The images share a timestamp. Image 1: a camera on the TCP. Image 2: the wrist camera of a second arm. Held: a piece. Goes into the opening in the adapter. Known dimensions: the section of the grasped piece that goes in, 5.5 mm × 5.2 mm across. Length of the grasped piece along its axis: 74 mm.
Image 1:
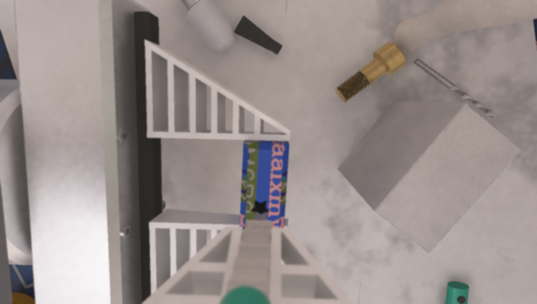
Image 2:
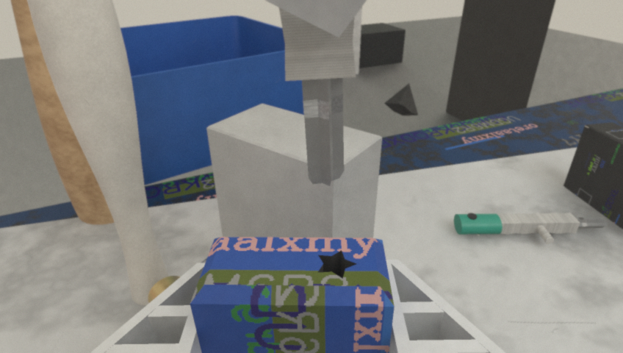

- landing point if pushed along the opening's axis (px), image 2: [325, 259]
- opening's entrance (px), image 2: [335, 263]
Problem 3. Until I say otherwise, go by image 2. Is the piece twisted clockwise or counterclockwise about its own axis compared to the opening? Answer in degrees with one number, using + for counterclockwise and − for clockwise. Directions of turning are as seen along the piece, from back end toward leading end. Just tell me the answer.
2
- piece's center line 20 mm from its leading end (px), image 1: [258, 241]
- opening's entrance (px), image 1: [260, 208]
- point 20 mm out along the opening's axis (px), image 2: [336, 155]
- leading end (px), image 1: [261, 218]
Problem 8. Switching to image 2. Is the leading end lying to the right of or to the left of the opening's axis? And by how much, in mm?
1.7 mm left
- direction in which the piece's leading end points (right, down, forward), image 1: [0.03, -0.10, 0.99]
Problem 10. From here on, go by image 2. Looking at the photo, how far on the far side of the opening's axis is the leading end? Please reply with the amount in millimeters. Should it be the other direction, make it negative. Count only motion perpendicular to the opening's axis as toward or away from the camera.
1.1
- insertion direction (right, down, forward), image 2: [0.02, 0.86, 0.50]
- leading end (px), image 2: [324, 178]
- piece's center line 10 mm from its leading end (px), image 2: [321, 115]
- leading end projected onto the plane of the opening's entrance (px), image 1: [263, 203]
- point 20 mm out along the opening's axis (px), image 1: [257, 228]
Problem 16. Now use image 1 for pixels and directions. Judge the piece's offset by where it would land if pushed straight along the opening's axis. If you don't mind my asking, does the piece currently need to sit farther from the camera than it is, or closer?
farther
